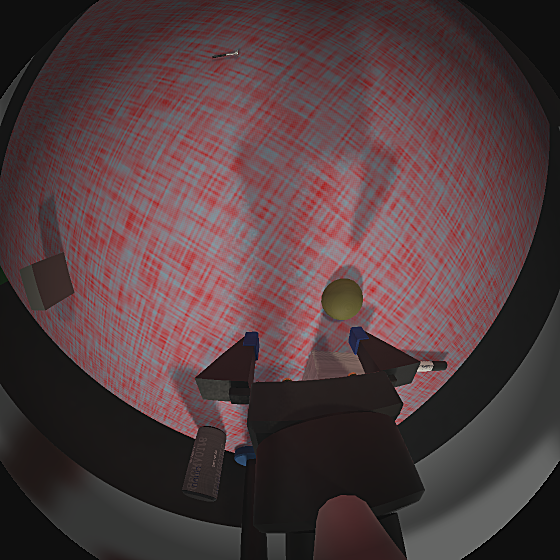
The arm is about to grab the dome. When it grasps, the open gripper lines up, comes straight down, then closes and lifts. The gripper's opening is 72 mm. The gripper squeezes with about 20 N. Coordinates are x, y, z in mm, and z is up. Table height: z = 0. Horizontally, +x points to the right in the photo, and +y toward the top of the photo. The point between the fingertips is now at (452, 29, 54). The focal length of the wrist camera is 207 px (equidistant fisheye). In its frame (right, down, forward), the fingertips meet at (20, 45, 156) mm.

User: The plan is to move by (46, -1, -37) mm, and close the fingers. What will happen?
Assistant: It slips out of the fingers as they lift.

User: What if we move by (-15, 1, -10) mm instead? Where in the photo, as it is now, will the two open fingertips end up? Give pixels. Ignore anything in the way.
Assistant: (241, 331) and (328, 328)

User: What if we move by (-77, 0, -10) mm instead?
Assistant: (174, 328) and (254, 330)

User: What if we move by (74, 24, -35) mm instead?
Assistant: (342, 292) and (407, 289)
